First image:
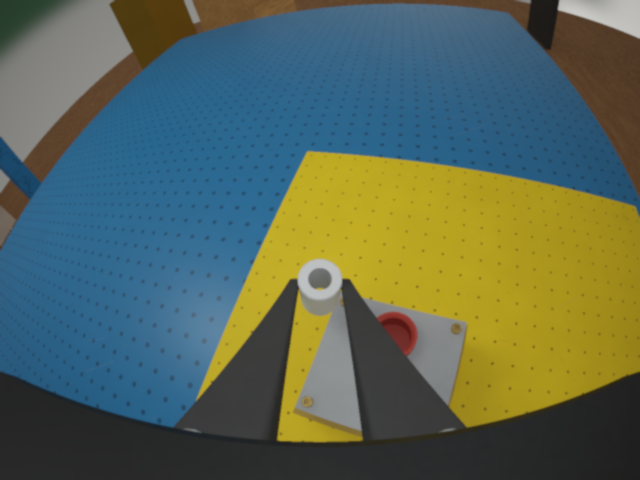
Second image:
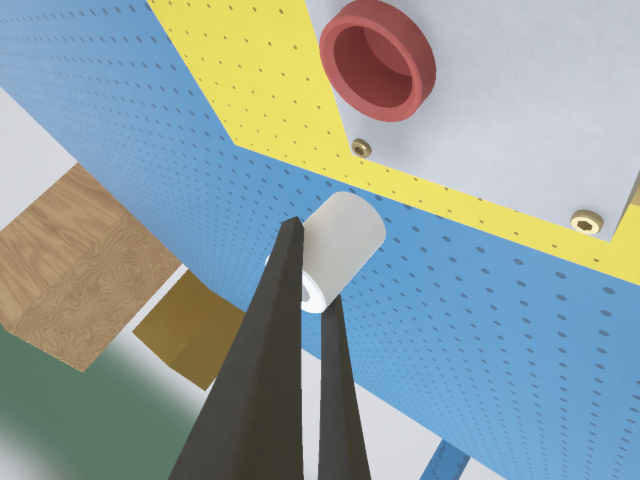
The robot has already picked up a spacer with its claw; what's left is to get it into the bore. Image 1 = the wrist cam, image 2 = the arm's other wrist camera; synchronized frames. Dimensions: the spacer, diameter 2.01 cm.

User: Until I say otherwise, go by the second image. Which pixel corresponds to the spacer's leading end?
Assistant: (356, 220)

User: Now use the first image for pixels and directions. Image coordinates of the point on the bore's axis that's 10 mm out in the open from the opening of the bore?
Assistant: (393, 329)

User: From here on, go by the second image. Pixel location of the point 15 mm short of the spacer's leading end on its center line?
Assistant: (324, 253)

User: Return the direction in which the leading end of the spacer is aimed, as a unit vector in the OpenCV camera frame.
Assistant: [0.61, -0.62, 0.49]

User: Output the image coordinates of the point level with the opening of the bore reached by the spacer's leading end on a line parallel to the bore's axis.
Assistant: (379, 190)

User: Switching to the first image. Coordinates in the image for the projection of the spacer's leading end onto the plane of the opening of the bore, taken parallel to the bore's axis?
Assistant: (323, 305)

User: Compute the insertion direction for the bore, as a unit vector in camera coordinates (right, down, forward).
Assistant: [0.18, 0.55, 0.82]

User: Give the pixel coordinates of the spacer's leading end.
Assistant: (320, 297)

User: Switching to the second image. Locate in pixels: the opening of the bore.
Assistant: (367, 74)

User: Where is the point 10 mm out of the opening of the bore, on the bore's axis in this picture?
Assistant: (340, 103)

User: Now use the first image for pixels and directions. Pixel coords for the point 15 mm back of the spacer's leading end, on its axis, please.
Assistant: (320, 288)

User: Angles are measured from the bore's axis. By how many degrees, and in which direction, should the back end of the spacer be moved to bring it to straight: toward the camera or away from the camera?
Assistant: 8°, away from the camera

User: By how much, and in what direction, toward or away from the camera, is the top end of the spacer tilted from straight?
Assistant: 8° toward the camera

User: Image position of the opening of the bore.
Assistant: (393, 334)

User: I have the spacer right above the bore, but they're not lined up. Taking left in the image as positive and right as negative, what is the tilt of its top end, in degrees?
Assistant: -9°

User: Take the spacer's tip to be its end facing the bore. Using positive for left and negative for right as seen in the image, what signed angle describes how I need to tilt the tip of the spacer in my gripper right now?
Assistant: -9°

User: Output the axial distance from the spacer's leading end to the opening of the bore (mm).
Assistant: 12.1

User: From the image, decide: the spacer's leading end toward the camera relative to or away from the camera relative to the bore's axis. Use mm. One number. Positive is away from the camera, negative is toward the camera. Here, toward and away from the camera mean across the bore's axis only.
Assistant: +25.6

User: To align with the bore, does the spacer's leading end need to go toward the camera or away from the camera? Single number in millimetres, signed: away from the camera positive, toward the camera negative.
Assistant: -25.6
